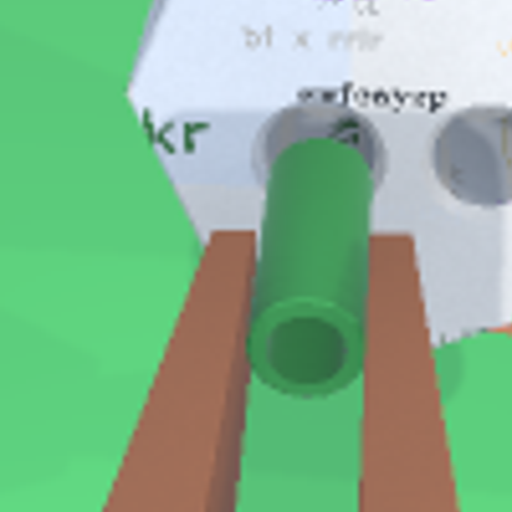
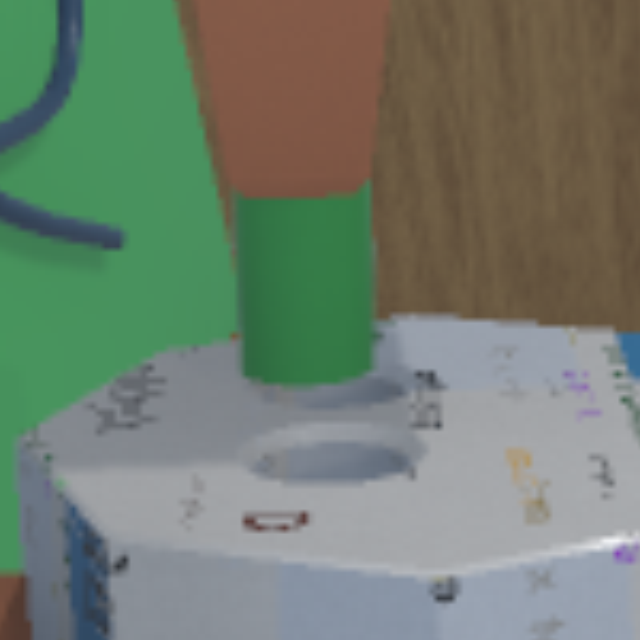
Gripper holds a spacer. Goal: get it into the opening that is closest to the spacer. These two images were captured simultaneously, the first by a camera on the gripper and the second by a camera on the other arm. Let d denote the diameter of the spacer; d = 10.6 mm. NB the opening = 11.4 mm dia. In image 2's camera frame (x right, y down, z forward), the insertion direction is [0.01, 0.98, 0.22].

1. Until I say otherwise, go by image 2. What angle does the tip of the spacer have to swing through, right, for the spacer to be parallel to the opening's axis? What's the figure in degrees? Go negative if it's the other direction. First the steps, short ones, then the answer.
Tip at (307, 365)
10 mm back along its center line: (303, 241)
If it were straight, that would be at (303, 241)
The difference has a component of 0.0 px right
At about 13.03 px/mm, that's 0.0 / 13.03 = 0.0 mm
Its rear end leans asin(0.0 / 10) = 0° that way
Answer: 0

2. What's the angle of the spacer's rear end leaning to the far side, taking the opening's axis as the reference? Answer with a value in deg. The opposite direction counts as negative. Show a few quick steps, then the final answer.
If it were straight, the spacer would be seen about 73° from end-on
It's seen about 73° from end-on
Its rear end leans 73 - 73 = 0°
Answer: 0
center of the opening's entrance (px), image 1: (318, 159)
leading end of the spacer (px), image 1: (320, 184)
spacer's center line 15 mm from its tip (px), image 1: (313, 268)
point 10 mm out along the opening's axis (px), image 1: (314, 213)
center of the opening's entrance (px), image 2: (333, 381)
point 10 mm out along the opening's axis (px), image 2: (330, 257)
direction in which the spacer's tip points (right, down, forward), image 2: [0.01, 0.98, 0.22]
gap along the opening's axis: 1.4 mm
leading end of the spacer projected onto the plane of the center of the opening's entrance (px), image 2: (308, 383)
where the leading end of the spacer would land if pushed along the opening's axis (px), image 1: (320, 176)

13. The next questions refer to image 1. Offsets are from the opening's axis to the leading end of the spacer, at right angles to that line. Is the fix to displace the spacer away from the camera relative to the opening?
No

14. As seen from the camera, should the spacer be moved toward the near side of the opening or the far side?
near
